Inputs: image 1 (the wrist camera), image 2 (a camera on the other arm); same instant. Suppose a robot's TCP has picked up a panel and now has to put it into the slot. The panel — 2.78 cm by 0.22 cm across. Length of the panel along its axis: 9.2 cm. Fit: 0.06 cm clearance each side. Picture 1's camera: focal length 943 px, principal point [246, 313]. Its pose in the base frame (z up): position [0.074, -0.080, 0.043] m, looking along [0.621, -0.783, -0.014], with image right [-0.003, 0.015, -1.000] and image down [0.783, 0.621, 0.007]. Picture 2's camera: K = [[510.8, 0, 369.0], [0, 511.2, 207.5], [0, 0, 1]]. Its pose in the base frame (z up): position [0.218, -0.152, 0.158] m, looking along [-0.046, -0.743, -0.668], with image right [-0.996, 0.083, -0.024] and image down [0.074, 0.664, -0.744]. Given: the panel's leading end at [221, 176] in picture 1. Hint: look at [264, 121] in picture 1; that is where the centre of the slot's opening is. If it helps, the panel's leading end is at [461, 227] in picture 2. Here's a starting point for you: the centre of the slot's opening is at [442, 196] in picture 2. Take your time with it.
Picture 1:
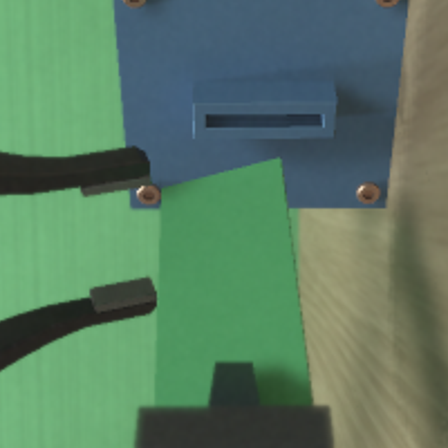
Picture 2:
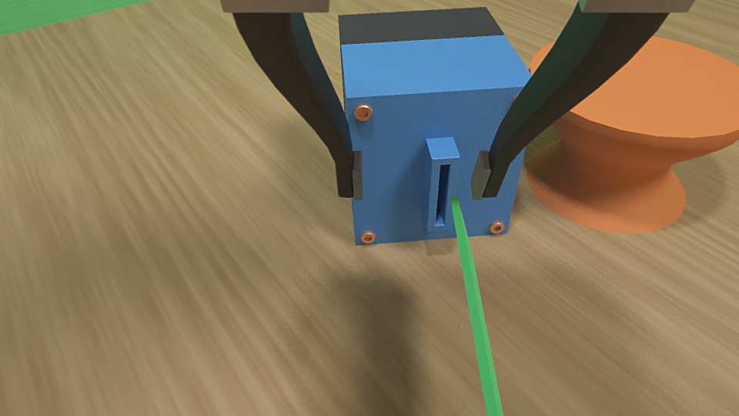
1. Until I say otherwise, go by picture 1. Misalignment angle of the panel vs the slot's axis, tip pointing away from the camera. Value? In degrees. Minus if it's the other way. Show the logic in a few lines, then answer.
Tip at [221, 176]
50 mm back along its center line: [228, 331]
If it were straight, that would be at [219, 314]
The difference has a component of 17.8 px away from the camera
At about 4.21 px/mm, that's 17.8 / 4.21 = 4.2 mm
Its rear end leans asin(4.2 / 50) = 5° that way, so its tip points towards the camera
=> -5
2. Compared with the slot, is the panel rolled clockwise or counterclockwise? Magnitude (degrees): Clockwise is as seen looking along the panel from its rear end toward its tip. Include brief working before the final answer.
Across its tip, its midline runs from [162, 191] to [281, 160]
Matched to the slot, that would run from [159, 177] to [283, 174]
So it's rolled about 16° counterclockwise
=> Counterclockwise, 16 degrees
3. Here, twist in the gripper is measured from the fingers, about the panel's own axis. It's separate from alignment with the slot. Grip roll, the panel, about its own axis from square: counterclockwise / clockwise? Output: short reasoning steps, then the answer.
Across its tip, its midline runs from [162, 191] to [281, 160]
Square in the fingers, that would run from [159, 177] to [283, 175]
So it's rolled about 16° counterclockwise
=> Counterclockwise
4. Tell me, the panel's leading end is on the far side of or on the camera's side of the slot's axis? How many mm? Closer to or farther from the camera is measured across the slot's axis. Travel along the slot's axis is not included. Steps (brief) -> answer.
Picture 1: tip at [221, 176], slot at [264, 121]
Picture 2: tip at [461, 227], slot at [442, 196]
Let g be the gap along the axis, d the offset away from picture 1's camera, and s the offset to the right in picture 1
s ≈ -10.5 mm
In picture 1 it looks 11.3 mm out along the axis: 0.45 g + 0.89 d + 0.04 s = 11.3
In picture 2 it looks 10.9 mm out along the axis: 0.67 g - 0.19 d + 0.71 s = 10.9
Solving: g = 27.2 mm, d = -0.6 mm
=> Camera's side, 0.6 mm
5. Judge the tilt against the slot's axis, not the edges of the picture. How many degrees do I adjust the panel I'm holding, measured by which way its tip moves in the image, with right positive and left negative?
2°
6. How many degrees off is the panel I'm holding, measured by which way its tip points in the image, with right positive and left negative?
-2°
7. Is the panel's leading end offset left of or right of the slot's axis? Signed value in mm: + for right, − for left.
-10.5
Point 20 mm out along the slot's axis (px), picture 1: [267, 161]
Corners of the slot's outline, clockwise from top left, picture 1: [206, 115], [323, 115], [322, 127], [206, 128]
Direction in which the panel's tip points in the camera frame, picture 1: [-0.05, -0.68, 0.73]
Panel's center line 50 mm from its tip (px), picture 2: [488, 373]
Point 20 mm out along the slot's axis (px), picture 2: [453, 234]
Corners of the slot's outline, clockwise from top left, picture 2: [440, 165], [450, 165], [443, 224], [435, 225]
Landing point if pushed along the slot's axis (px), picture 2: [445, 174]
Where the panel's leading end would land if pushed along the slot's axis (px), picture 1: [222, 120]
